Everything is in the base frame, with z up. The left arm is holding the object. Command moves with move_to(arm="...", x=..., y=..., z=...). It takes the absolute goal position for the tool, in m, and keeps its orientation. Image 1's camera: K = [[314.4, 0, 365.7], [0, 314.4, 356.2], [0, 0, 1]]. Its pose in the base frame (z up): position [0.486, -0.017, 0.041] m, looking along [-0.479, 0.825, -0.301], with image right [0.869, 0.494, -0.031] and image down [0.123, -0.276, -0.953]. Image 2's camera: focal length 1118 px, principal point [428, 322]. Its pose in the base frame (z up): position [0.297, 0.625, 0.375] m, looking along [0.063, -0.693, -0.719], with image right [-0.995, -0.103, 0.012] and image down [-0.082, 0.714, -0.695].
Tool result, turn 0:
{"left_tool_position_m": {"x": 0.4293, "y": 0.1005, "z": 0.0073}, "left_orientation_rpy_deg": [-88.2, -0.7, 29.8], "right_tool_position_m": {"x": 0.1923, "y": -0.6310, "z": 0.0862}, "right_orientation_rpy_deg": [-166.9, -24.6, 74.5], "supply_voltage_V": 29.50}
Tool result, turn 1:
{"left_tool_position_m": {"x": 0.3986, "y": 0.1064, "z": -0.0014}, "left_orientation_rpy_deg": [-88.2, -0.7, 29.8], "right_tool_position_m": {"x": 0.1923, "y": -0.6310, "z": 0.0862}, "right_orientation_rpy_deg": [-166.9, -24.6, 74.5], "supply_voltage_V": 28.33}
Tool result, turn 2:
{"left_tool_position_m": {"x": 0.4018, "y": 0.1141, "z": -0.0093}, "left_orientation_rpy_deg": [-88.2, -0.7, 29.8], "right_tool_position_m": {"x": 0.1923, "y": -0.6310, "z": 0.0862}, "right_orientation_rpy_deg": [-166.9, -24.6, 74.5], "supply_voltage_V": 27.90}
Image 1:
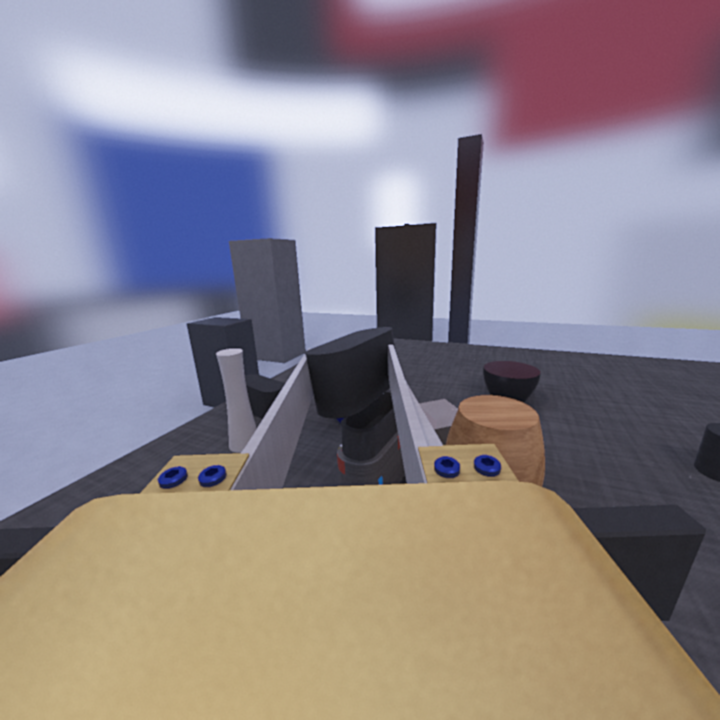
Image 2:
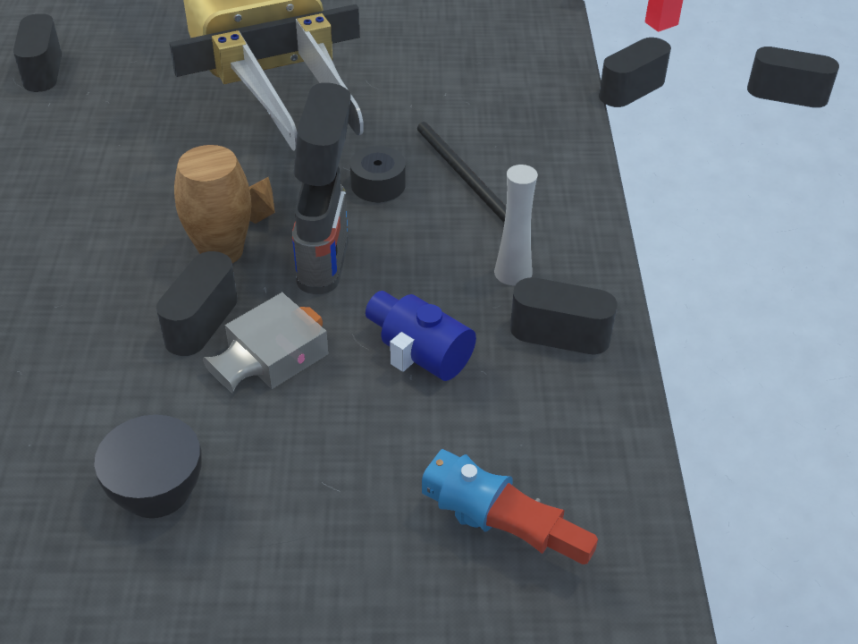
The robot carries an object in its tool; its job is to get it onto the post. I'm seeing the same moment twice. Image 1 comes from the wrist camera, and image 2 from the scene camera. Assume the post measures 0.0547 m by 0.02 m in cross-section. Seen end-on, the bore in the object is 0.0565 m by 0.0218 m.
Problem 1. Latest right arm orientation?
[-166.9, -24.6, 74.5]

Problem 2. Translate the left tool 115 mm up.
move_to(arm="left", x=0.4018, y=0.1141, z=0.1057)

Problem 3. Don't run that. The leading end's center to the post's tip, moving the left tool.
move_to(arm="left", x=0.4017, y=0.1289, z=-0.0244)
